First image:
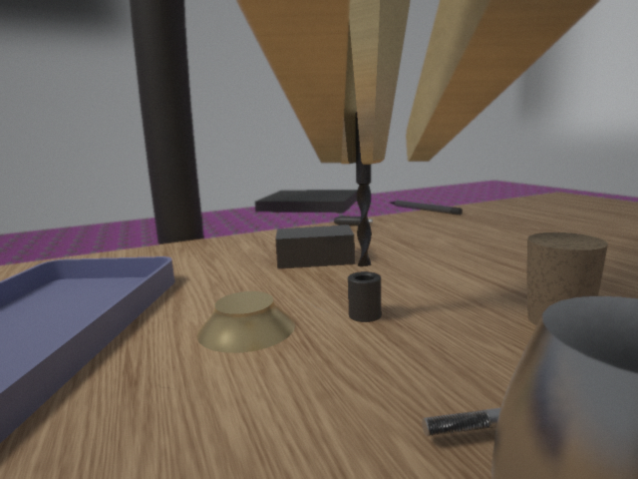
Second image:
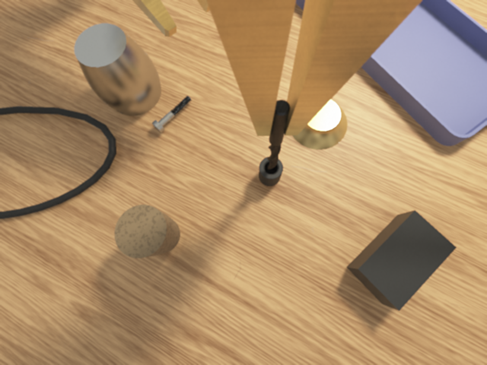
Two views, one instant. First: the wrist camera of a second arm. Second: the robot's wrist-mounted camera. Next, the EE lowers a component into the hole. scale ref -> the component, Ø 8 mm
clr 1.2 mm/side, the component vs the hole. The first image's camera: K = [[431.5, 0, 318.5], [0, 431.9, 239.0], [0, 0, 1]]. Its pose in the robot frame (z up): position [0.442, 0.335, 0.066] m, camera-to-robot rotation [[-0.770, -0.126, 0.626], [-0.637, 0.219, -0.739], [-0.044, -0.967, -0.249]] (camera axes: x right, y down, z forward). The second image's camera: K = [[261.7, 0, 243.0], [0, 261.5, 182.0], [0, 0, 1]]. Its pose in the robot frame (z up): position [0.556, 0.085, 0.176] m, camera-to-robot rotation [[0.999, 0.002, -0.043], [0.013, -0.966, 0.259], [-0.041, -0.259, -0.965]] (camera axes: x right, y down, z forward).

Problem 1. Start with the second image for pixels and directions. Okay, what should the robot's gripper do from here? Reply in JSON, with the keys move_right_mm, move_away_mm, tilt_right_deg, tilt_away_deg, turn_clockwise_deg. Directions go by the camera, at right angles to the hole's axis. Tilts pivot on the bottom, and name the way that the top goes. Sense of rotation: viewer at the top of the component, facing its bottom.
{"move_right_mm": 0.0, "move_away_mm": 0.3, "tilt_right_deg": 0, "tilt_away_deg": 0, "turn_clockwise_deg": 0}
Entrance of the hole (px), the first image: (364, 276)
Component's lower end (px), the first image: (364, 265)
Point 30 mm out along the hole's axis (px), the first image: (363, 223)
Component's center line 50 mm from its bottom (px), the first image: (363, 173)
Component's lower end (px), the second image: (271, 165)
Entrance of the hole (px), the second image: (271, 167)
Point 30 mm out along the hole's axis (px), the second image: (274, 152)
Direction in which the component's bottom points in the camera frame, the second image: [0.05, 0.26, 0.97]
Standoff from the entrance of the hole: 6.4 mm
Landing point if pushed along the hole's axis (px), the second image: (271, 167)
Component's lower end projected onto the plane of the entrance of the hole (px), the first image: (364, 276)
